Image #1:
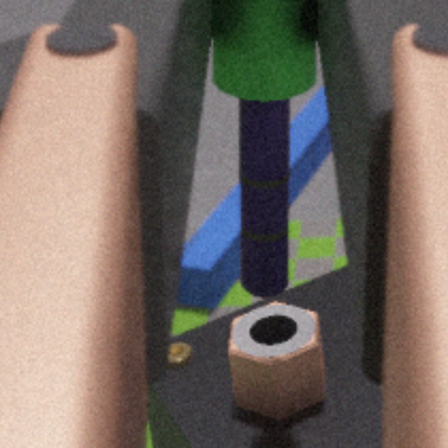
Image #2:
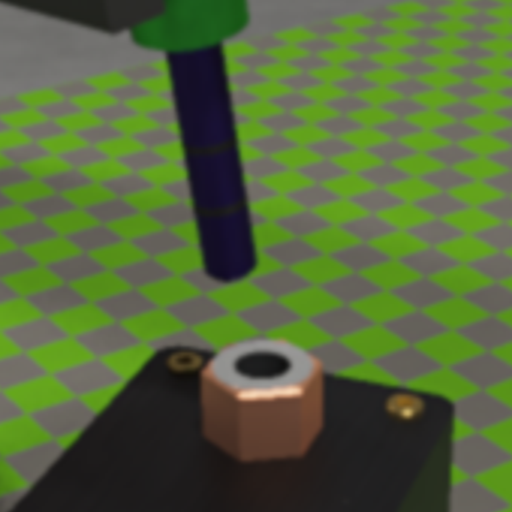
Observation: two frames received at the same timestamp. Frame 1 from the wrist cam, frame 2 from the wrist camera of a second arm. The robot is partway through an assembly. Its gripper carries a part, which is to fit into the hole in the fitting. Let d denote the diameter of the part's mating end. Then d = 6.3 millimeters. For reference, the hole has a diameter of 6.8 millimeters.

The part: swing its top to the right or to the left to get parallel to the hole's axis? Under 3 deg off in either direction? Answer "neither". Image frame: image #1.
left
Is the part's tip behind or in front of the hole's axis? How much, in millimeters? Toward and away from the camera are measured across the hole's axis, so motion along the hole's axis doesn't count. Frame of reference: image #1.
in front, 5.2 mm
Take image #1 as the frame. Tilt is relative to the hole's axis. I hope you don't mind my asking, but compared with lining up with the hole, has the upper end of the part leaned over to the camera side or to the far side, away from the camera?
Camera side
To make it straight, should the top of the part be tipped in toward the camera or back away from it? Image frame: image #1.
It should be tipped 4 degrees back away from the camera.
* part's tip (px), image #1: (264, 287)
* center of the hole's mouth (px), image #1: (273, 330)
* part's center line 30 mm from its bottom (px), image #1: (264, 77)
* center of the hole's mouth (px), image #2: (262, 365)
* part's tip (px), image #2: (232, 272)
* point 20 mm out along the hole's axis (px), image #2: (260, 207)
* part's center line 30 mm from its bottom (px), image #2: (190, 27)
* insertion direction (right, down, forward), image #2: [0.02, 0.88, 0.48]
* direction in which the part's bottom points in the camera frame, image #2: [0.14, 0.85, 0.50]
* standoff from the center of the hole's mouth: 10.0 mm
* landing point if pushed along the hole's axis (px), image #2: (233, 349)
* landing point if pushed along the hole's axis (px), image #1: (273, 353)
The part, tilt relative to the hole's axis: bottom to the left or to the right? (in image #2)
right
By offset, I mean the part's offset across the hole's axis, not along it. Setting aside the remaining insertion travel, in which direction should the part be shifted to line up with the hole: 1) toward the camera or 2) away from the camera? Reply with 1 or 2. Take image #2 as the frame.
1
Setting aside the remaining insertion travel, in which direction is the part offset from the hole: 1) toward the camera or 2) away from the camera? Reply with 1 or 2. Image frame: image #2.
2
